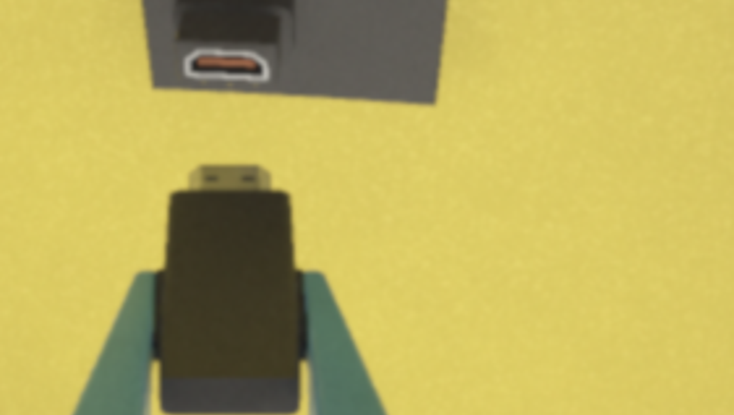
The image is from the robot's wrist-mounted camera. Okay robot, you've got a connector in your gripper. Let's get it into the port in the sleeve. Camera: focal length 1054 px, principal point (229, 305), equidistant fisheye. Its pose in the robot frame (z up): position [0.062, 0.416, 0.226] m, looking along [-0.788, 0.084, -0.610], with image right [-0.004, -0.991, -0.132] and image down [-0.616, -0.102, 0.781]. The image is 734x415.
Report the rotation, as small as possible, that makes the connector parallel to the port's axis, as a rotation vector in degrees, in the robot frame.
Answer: [-8, -7, 0]
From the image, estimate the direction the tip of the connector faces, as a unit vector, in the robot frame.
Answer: [-0.12, 0.13, -0.98]
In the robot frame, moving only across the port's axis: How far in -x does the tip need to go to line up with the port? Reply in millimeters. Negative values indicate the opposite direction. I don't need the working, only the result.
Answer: 2
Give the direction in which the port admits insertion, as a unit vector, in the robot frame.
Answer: [0.00, 0.00, -1.00]
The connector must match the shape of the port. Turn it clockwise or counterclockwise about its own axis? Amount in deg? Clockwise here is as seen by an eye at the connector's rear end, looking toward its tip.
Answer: 2° counterclockwise
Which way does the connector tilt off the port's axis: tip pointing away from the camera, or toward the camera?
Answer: Away
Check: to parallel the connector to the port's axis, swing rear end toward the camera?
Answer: No
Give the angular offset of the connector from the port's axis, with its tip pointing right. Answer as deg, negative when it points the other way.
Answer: -6
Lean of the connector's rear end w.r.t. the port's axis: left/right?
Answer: Right
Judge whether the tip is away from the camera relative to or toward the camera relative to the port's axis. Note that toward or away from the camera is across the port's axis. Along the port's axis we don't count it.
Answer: Toward
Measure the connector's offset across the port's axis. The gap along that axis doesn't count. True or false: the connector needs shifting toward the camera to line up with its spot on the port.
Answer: False
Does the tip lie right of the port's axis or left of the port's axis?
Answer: Right
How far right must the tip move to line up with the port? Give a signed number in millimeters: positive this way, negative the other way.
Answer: -5
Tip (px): (229, 173)
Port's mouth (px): (225, 64)
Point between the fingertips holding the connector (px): (229, 279)
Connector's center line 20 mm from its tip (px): (229, 252)
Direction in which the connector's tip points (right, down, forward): [0.00, -0.71, 0.71]
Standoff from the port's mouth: 32 mm
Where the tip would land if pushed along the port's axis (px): (252, 57)
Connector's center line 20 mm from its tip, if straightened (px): (213, 262)
